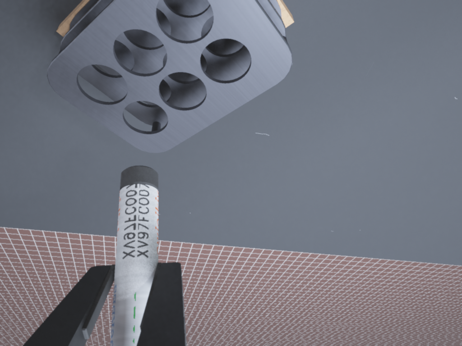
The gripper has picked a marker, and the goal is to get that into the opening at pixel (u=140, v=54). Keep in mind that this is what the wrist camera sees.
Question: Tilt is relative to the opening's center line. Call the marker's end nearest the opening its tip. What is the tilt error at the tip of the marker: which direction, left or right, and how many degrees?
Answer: Left, 7°
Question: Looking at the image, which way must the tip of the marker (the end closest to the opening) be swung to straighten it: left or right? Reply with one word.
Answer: right
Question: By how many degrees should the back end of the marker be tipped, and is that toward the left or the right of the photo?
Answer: 7°, toward the left.
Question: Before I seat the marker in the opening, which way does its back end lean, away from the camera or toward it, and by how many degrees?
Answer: Away from the camera, by 8 degrees.
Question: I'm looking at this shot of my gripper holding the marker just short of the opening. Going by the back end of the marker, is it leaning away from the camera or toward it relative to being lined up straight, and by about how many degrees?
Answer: Away from the camera, 8°
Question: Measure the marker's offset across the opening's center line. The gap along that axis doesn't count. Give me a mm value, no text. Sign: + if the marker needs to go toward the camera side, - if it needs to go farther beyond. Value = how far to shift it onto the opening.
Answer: 25
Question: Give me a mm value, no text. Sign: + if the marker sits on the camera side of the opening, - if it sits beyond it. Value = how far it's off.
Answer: -25
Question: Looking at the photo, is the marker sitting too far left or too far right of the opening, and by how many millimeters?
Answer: Too far right, 9 mm
